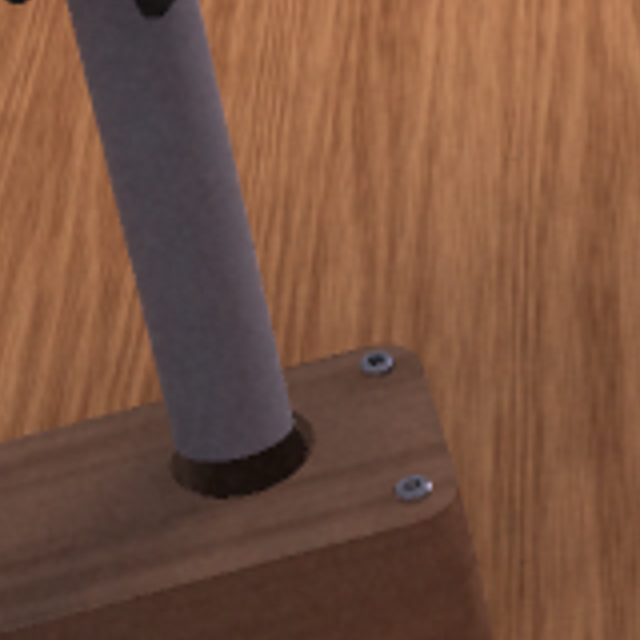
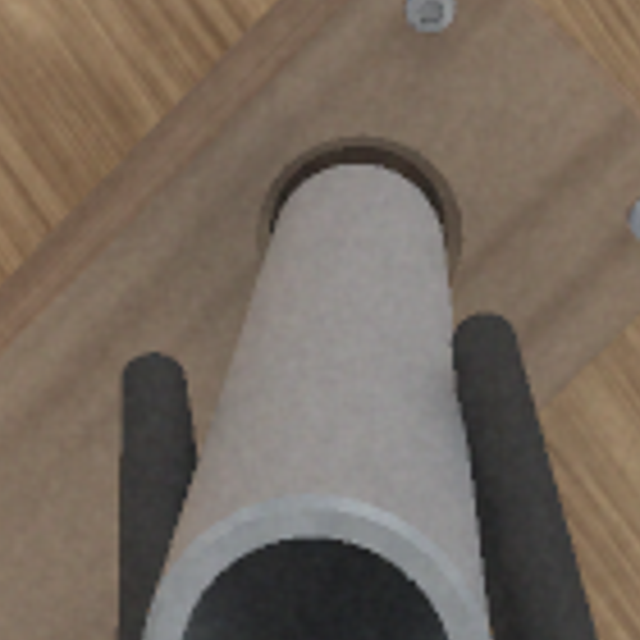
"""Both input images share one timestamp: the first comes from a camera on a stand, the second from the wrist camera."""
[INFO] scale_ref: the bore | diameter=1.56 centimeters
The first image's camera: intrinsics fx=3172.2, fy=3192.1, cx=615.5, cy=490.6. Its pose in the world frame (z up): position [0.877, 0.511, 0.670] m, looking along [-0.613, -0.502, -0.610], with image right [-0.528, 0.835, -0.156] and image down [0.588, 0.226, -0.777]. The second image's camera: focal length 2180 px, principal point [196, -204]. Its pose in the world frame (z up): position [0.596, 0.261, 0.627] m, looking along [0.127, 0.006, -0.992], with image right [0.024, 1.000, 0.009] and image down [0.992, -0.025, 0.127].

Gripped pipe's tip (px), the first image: [234, 432]
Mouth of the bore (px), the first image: [242, 451]
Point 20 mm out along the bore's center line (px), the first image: [204, 319]
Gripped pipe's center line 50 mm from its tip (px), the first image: [143, 47]
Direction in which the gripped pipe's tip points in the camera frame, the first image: [0.15, 0.88, 0.46]
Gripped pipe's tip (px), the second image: [358, 249]
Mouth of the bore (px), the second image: [359, 236]
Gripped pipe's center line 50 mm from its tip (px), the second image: [343, 393]
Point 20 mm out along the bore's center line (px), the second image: [380, 320]
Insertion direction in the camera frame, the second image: [-0.01, -0.13, 0.99]
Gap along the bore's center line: 3 mm
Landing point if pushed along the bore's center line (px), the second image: [355, 238]
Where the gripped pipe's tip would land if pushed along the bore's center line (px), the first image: [239, 451]
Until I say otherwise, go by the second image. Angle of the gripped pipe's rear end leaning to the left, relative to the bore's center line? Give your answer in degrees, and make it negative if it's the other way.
3
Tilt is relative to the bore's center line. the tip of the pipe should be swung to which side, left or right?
left
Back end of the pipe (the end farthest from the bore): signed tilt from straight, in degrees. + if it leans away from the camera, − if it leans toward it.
-10°
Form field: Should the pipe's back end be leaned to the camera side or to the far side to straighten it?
The back end should be leaned 10° to the far side.
